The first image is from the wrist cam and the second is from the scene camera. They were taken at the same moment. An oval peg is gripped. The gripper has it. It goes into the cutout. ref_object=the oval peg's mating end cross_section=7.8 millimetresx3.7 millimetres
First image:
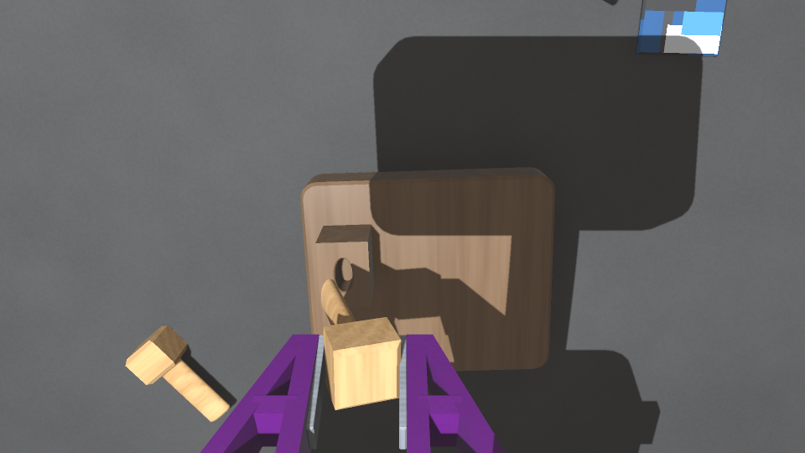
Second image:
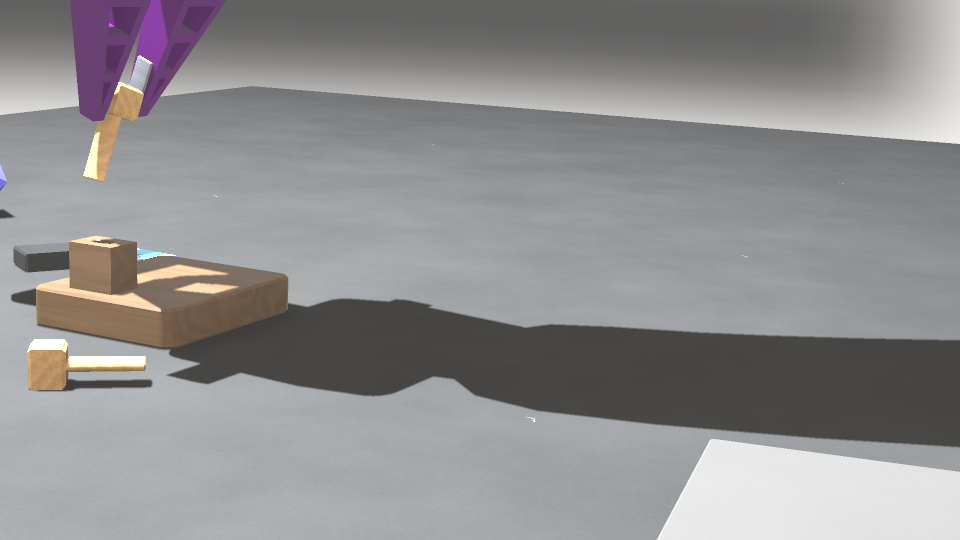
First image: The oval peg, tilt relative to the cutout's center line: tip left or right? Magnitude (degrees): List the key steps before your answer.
Tip at (329, 295)
30 mm back along its center line: (369, 377)
If it were straight, that would be at (307, 370)
The difference has a component of 61.9 px right
At about 6.37 px/mm, that's 61.9 / 6.37 = 9.7 mm
Its tail end leans asin(9.7 / 30) = 19° that way, so its tip points left
Final answer: Left, 19 degrees
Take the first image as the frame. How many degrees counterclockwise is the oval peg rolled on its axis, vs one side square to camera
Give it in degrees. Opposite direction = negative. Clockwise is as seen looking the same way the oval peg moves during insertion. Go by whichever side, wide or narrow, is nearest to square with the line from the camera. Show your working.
Across its tip, its midline runs from (322, 296) to (336, 294)
Square to the camera, that would run from (323, 298) to (335, 292)
So it's rolled about 21° clockwise
Final answer: -21
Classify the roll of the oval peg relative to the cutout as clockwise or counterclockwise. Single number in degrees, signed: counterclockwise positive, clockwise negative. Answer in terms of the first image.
-2
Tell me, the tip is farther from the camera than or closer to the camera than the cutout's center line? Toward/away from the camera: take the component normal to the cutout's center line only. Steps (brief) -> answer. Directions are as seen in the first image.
The first image: tip at (329, 295), cutout at (343, 275)
The second image: tip at (93, 179), cutout at (103, 241)
Let g be the gap along the axis, d the offset away from the first image's camera, and s the offset to the right in the first image
s ≈ -1.8 mm
In the first image it looks 4.6 mm out along the axis: 0.37 g + 0.93 d + 0.02 s = 4.6
In the second image it looks 18.8 mm out along the axis: 0.98 g - 0.16 d + 0.1 s = 18.8
Solving: g = 19.0 mm, d = -2.6 mm
Final answer: Closer
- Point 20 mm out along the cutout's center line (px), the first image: (334, 310)
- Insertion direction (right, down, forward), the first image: [0.00, -0.28, 0.96]
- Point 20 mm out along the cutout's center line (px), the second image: (102, 177)
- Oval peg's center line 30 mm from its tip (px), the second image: (119, 85)
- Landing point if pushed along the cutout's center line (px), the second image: (93, 240)
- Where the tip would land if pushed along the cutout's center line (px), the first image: (338, 264)
